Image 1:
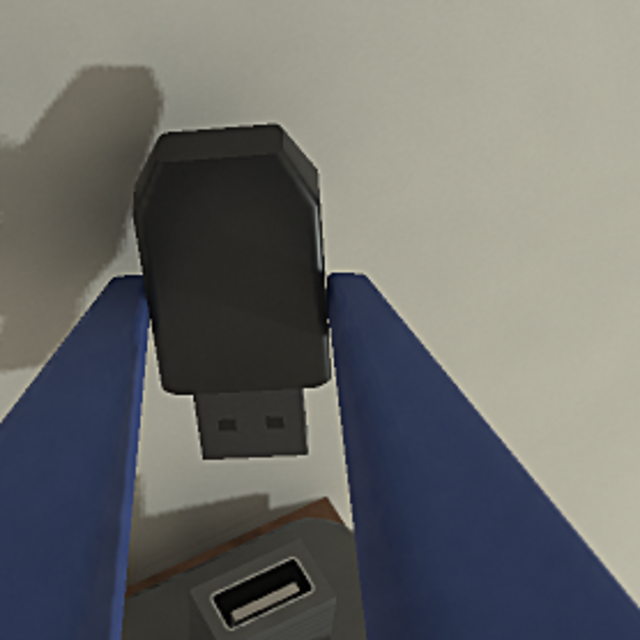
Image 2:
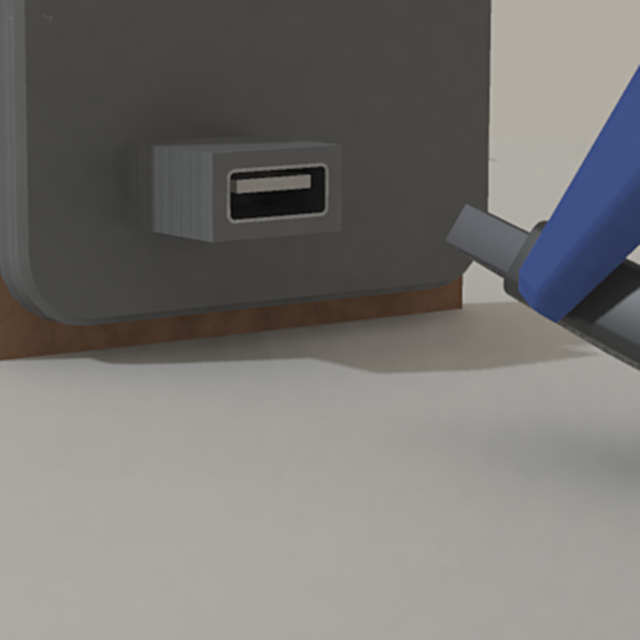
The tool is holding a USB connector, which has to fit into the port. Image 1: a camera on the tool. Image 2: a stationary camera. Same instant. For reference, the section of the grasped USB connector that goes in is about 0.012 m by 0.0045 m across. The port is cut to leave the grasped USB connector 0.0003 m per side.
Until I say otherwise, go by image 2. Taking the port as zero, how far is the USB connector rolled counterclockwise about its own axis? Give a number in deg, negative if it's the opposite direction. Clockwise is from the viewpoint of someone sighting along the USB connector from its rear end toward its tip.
-28
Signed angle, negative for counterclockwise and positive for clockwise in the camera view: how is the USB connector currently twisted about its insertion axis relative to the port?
28°
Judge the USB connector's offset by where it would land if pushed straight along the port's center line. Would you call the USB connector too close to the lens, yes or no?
No
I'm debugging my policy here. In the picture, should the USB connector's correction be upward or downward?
Upward
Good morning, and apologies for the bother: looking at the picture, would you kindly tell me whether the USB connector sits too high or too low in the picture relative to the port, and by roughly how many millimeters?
Too low, by 2.0 mm
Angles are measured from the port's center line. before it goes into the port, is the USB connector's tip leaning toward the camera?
yes
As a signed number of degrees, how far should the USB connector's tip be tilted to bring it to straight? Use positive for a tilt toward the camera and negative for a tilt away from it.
-2°
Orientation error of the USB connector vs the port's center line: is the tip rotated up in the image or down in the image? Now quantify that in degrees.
Up, 13°
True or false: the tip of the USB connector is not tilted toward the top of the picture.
False
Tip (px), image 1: (255, 444)
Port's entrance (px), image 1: (262, 593)
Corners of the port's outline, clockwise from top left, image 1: (211, 596), (294, 557), (313, 589), (229, 629)
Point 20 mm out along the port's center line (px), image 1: (267, 519)
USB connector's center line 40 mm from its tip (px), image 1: (221, 161)
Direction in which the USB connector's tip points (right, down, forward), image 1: [0.15, 0.78, 0.61]
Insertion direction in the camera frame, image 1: [0.06, 0.64, 0.77]
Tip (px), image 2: (492, 245)
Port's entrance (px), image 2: (278, 192)
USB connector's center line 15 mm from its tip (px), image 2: (597, 298)
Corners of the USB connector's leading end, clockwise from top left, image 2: (465, 200), (542, 248), (518, 288), (442, 242)
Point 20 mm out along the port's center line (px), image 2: (392, 209)
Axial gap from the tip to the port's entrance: 34.5 mm
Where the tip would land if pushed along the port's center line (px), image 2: (284, 212)
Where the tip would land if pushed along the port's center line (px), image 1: (248, 581)
